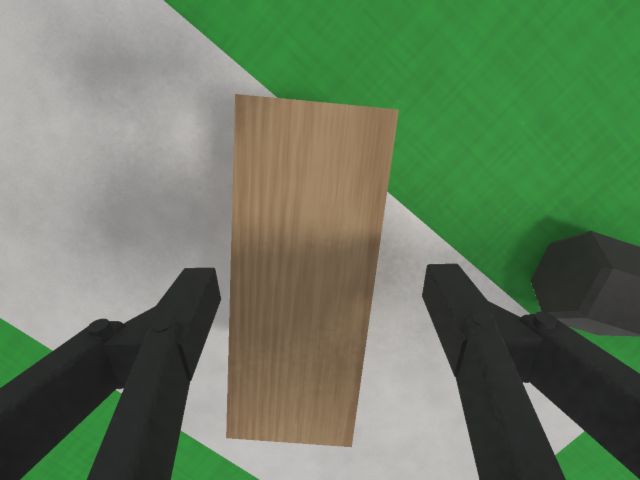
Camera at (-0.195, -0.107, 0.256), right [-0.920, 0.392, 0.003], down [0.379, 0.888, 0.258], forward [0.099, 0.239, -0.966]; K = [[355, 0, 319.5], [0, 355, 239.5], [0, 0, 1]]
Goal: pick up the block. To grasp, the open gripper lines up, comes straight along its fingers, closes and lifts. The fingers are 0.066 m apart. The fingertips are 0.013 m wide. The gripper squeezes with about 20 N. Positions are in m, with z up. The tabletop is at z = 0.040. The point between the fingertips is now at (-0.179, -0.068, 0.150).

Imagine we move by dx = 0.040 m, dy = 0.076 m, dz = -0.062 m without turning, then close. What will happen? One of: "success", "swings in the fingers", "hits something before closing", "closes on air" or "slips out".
hits something before closing

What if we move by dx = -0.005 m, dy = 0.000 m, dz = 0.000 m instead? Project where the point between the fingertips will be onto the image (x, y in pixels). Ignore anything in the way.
(334, 277)

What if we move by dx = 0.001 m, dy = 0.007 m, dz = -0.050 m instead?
(324, 255)

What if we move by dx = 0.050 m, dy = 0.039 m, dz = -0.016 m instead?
(245, 396)

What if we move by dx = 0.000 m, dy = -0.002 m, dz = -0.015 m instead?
(318, 262)
